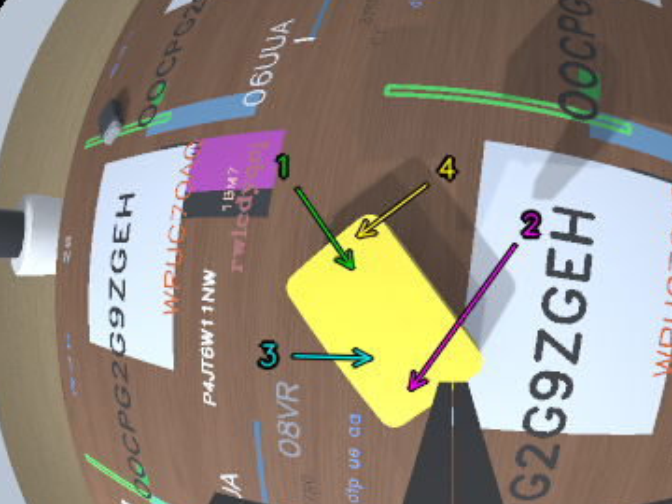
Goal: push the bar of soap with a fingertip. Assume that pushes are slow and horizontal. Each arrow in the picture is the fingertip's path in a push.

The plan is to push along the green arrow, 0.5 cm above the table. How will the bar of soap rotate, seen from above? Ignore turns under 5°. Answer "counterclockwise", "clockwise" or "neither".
neither
